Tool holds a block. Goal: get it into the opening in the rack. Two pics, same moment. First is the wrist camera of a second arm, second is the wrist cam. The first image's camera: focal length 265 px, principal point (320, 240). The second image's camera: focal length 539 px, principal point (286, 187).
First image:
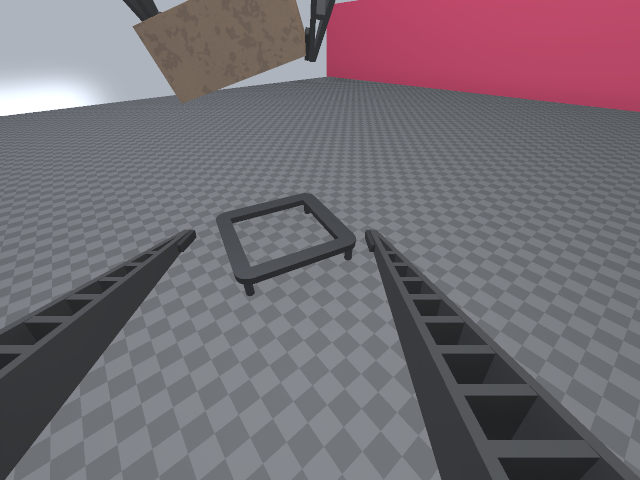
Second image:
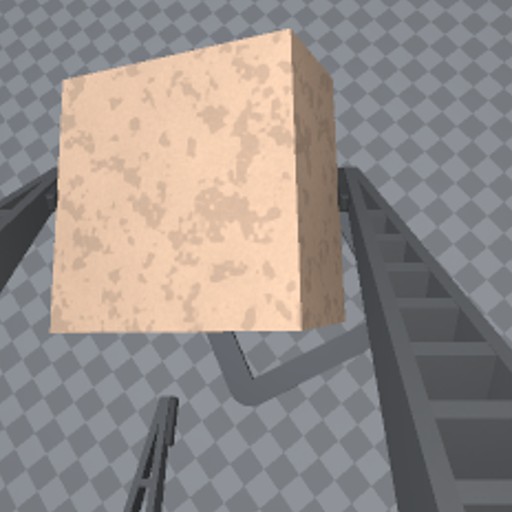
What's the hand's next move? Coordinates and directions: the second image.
Tilt the block's top 16 degrees to the right and 7 degrees toward the top of the picture, pivoting on its bottom. Turn it 25 degrees anticlockwise, as seen from its top. Move the block 4.7 mm to the right and 3.5 mm toward the bottom of the picture. Then push it straight in.
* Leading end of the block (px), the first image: (250, 65)
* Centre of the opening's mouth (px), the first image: (281, 227)
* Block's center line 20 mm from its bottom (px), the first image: (228, 11)
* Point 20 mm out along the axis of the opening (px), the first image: (277, 201)
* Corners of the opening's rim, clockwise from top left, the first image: (230, 218), (303, 200), (338, 238), (250, 266)
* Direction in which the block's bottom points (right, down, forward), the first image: [0.30, 0.67, 0.68]
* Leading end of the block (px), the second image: (229, 206)
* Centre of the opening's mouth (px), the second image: (287, 278)
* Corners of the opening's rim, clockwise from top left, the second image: (196, 248), (319, 187), (385, 312), (252, 379)
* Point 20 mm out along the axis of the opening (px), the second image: (281, 270)
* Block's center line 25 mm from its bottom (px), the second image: (168, 188)
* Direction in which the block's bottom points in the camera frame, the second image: [0.38, 0.17, 0.91]
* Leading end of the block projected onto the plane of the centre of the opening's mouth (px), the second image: (275, 270)
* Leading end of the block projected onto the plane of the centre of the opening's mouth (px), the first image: (274, 225)
